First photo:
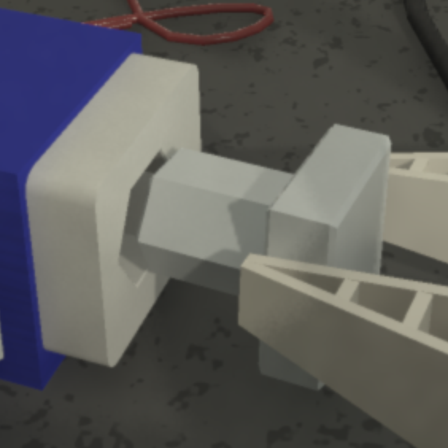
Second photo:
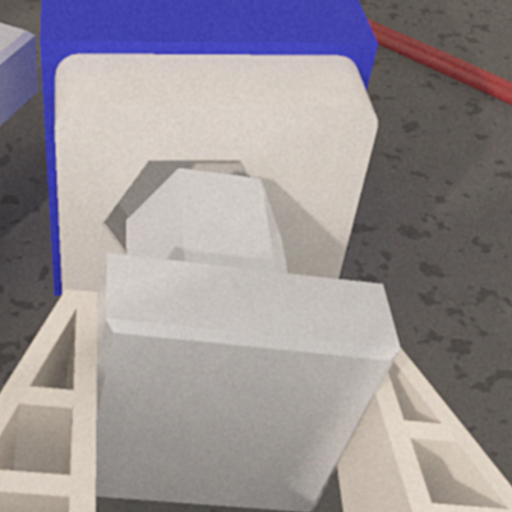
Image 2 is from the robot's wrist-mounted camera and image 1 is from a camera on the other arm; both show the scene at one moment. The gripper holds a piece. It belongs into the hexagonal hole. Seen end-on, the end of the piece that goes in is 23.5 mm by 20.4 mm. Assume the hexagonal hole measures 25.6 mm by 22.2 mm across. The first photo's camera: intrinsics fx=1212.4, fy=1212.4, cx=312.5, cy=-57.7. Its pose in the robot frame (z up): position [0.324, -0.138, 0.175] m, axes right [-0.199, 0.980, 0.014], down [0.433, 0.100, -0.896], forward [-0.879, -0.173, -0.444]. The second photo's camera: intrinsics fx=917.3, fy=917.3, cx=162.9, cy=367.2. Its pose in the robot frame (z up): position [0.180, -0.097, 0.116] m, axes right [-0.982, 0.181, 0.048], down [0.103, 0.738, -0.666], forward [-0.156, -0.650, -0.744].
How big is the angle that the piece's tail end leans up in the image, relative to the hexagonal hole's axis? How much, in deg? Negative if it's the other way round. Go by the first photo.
-2

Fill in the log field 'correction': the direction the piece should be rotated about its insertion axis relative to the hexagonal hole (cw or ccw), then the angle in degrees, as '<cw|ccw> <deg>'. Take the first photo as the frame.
ccw 7

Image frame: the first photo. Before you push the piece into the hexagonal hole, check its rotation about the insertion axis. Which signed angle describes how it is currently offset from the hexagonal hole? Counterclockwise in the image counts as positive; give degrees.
-7°

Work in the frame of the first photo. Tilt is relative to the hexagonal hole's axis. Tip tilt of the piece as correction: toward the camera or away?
As correction, the tip should be tilted 2° toward the camera.

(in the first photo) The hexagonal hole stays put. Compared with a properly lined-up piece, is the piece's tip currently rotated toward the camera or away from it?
The tip is rotated 2° away from the camera.

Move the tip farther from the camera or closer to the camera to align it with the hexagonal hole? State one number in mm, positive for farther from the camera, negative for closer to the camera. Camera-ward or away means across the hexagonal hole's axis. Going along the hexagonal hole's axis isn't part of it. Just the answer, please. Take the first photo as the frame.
-0.7
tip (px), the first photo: (162, 208)
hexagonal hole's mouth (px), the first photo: (148, 217)
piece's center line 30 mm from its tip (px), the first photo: (311, 246)
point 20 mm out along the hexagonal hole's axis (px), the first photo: (248, 240)
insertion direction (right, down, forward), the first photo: [-0.95, -0.15, 0.27]
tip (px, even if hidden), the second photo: (204, 225)
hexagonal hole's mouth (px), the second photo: (189, 223)
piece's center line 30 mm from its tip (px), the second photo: (218, 376)
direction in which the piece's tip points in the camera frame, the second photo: [-0.03, -0.75, 0.67]
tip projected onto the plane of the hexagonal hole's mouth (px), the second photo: (203, 217)
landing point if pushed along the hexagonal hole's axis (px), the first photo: (153, 206)
